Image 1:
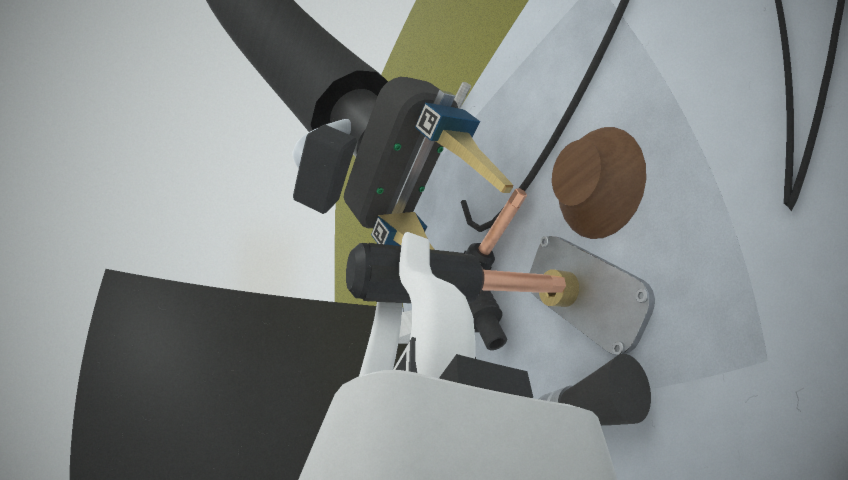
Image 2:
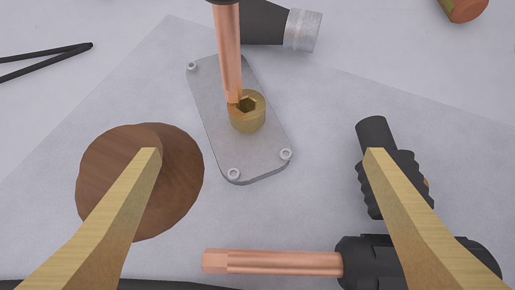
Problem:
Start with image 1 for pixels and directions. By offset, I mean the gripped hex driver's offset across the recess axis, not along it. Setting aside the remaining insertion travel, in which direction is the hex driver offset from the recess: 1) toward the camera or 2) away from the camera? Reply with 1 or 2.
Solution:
1
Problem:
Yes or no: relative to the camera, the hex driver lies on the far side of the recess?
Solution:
No
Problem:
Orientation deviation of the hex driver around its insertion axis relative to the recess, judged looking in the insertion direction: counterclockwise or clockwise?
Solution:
clockwise
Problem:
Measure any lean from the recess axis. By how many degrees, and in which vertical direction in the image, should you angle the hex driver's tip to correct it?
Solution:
2° down
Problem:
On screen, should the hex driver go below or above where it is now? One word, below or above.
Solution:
below
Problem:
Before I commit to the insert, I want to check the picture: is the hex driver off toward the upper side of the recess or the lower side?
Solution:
It's off toward the upper side in the picture.
